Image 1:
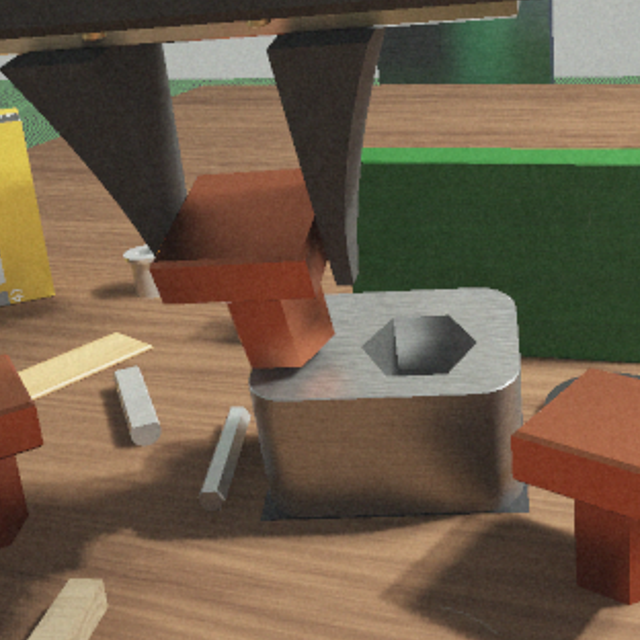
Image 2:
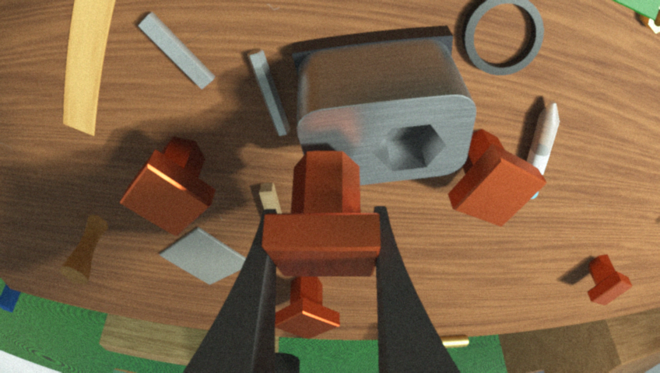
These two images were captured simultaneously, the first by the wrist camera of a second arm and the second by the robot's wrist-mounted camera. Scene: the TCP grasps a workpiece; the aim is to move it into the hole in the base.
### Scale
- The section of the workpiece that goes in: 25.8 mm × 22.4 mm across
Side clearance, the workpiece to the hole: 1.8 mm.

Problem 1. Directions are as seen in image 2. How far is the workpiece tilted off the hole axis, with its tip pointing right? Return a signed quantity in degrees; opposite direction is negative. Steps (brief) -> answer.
Tip at [326, 166]
30 mm back along its center line: [324, 239]
If it were straight, that would be at [329, 234]
The difference has a component of 6.9 px left
At about 2.83 px/mm, that's 6.9 / 2.83 = 2.4 mm
Its tail end leans asin(2.4 / 30) = 5° that way, so its tip points right
=> +5
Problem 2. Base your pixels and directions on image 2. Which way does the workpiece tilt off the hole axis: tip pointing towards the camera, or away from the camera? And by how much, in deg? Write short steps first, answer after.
If it were straight, the workpiece would be seen about 51° from end-on
It's seen about 60° from end-on
Its tail end leans 60 - 51 = 9° away from the camera, so its tip points towards the camera
=> Towards, 9 deg
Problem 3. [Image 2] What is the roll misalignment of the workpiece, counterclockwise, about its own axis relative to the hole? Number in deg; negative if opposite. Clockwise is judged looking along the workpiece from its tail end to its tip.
-5
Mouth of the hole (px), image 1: [419, 344]
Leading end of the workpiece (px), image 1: [286, 336]
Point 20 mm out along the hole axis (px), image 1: [412, 278]
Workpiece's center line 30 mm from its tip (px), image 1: [256, 244]
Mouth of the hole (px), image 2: [410, 149]
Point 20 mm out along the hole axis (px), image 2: [419, 190]
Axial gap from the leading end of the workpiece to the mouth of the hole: 4.1 mm
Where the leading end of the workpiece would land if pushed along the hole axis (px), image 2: [326, 158]
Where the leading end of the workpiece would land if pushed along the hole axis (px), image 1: [288, 349]
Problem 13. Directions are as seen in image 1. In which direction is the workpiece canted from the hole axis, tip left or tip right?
Right
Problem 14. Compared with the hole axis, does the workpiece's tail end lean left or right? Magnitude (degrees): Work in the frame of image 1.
Left, 6 deg
